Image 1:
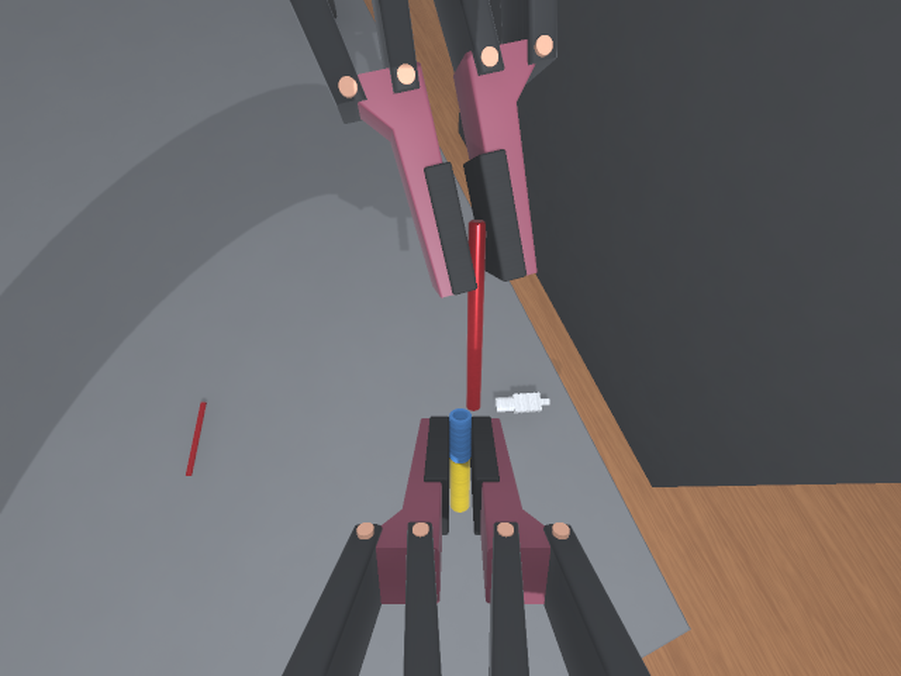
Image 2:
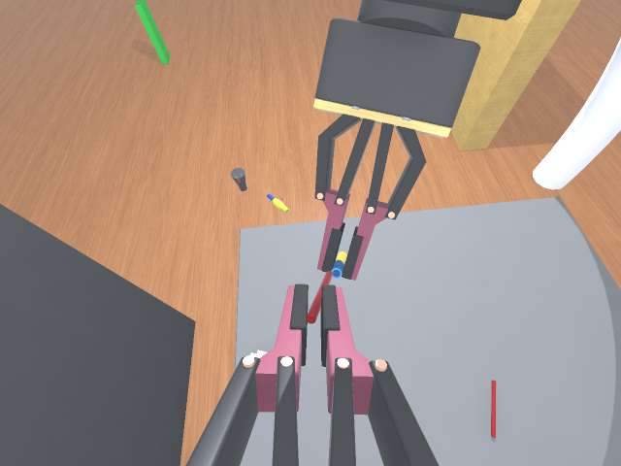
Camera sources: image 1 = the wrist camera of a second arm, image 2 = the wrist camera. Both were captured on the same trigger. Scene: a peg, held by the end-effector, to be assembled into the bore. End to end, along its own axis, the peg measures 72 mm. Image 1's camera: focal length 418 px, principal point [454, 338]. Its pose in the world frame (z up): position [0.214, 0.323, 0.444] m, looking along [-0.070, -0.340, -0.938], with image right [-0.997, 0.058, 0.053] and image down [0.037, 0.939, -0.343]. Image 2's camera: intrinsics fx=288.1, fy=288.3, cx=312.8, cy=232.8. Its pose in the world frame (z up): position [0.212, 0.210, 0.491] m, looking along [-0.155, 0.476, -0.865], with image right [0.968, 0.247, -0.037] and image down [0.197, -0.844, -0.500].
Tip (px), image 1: [473, 407]
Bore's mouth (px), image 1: [460, 415]
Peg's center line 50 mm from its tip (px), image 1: [476, 288]
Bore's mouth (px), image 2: [336, 273]
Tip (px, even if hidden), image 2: [329, 274]
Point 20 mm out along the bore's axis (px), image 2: [333, 282]
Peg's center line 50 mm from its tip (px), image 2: [318, 301]
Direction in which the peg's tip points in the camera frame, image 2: [0.19, -0.20, 0.96]
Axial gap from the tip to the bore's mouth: 3 mm
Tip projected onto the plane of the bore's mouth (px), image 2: [329, 272]
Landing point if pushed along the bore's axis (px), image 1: [473, 413]
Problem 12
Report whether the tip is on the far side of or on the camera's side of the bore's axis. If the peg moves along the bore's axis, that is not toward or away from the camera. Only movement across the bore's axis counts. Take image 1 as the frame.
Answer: Far side
